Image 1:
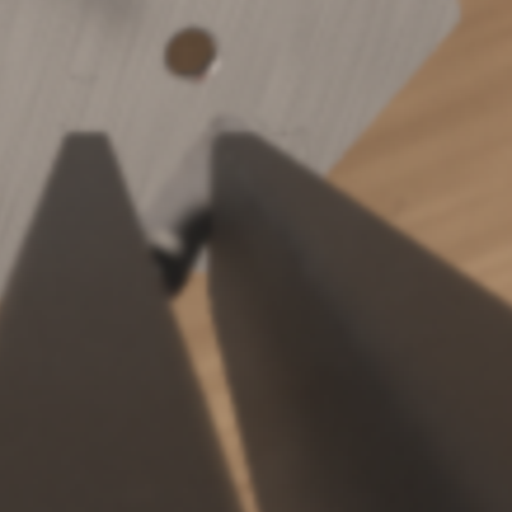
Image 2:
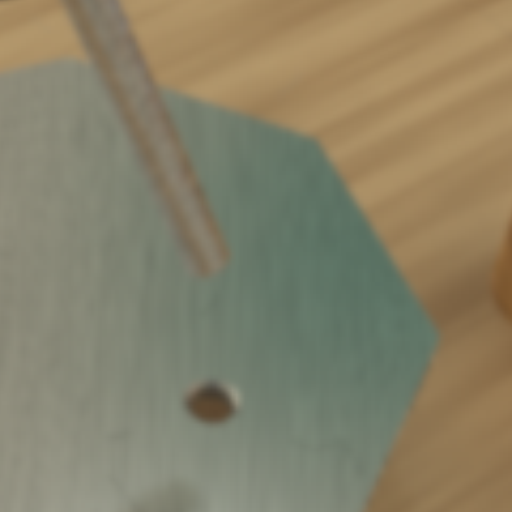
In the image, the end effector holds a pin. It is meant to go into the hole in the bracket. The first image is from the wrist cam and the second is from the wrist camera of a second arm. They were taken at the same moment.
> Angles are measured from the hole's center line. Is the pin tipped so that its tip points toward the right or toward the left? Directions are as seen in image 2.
Its tip points toward the right.
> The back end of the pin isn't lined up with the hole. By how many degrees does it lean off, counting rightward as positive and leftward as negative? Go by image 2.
-23°
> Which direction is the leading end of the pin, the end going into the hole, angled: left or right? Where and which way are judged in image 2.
right
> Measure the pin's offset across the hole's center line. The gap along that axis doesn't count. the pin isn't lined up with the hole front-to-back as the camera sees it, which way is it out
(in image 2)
forward, toward the camera
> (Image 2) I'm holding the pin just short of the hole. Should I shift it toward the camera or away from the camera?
I should shift it away from the camera.
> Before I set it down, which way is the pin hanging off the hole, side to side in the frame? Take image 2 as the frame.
Left
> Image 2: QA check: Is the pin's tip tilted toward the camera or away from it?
The tip is tilted 3° toward the camera.
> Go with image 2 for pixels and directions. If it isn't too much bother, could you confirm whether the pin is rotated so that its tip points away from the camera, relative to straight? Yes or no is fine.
No
